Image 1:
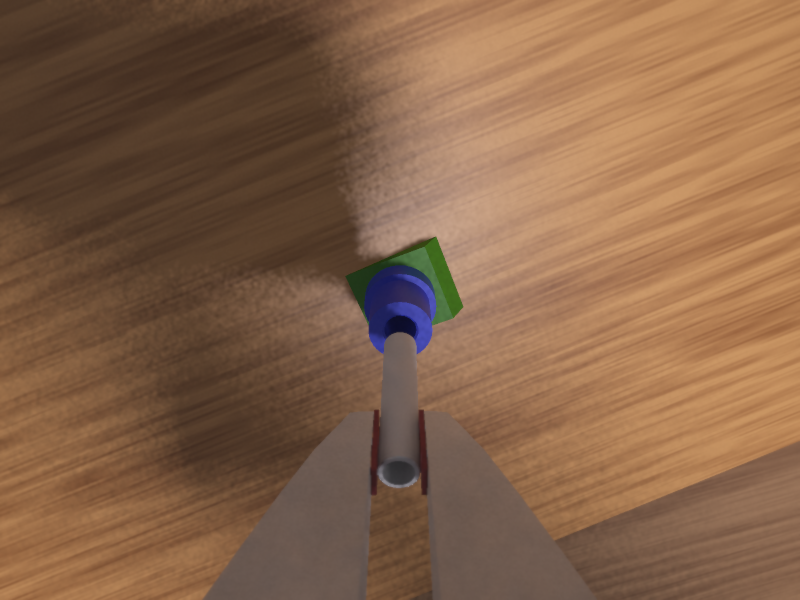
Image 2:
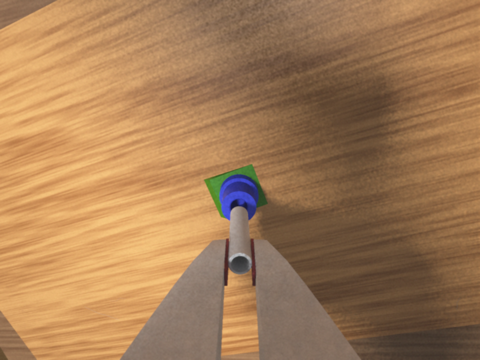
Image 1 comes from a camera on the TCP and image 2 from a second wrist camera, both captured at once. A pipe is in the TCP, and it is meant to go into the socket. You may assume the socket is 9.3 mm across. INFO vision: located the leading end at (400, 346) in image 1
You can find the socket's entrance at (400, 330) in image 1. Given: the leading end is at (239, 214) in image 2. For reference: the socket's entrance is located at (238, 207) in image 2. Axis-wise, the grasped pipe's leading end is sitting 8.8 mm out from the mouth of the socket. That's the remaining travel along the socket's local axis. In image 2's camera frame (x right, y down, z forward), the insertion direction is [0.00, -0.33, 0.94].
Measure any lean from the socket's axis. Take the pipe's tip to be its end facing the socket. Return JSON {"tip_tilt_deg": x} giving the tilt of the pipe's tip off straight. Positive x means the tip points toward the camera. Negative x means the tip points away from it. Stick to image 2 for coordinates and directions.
{"tip_tilt_deg": -3}
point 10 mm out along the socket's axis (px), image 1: (400, 348)
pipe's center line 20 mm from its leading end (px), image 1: (399, 390)
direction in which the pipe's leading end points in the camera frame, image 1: [0.01, -0.49, 0.87]
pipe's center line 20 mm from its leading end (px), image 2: (239, 231)
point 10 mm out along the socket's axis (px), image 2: (238, 215)
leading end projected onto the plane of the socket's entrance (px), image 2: (239, 207)
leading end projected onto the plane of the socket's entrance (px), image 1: (400, 330)
